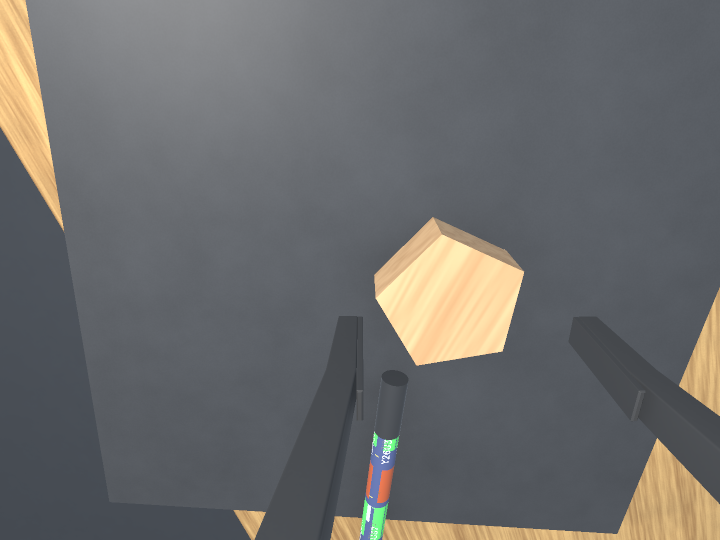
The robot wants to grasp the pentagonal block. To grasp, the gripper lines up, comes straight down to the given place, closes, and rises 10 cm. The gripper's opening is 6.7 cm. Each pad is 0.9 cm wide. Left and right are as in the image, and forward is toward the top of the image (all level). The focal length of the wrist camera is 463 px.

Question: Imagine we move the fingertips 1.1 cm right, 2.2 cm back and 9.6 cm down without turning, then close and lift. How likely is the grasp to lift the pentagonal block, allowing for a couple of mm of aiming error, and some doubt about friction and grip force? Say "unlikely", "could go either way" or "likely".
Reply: unlikely

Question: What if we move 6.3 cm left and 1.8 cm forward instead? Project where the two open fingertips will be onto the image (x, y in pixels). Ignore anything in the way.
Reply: (159, 277) and (376, 277)

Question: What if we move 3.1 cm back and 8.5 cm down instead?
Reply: (362, 299) and (491, 300)

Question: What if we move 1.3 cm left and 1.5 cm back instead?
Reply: (324, 368) and (524, 368)

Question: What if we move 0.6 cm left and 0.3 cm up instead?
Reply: (343, 333) and (554, 334)

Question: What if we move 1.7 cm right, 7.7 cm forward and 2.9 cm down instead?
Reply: (417, 72) and (628, 72)

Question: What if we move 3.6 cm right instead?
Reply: (474, 329) and (682, 329)
